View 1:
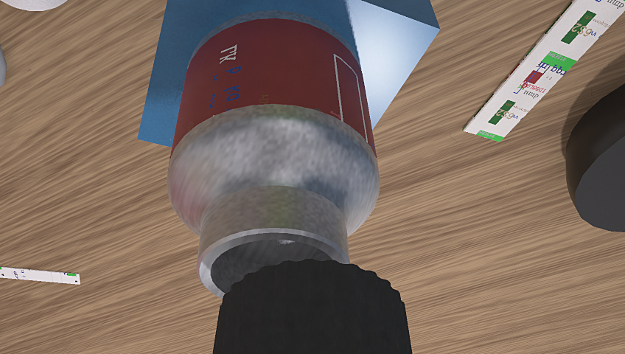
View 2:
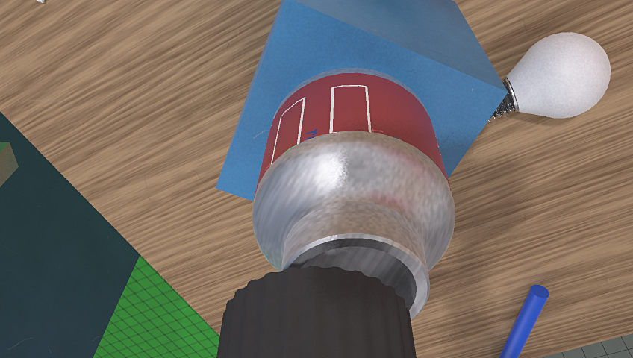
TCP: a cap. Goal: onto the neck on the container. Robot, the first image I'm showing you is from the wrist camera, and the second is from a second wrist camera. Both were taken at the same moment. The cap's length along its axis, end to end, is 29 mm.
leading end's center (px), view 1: (312, 317)
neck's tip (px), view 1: (274, 275)
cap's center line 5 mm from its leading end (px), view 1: (312, 338)
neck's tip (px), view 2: (354, 292)
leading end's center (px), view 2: (316, 323)
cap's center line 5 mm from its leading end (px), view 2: (316, 345)
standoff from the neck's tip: 9.9 mm
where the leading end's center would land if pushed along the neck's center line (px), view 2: (318, 288)
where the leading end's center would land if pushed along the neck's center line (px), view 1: (310, 275)

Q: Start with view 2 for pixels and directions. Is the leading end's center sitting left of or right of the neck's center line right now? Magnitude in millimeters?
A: left, 8.0 mm

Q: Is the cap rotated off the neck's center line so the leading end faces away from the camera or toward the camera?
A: toward

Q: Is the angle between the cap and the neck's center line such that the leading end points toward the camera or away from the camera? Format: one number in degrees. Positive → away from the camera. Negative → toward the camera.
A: -7

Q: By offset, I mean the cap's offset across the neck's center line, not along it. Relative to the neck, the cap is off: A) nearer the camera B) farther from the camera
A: A

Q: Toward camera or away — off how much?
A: 1.0 mm toward the camera.

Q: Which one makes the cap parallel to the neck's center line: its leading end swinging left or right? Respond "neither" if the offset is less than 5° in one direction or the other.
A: neither
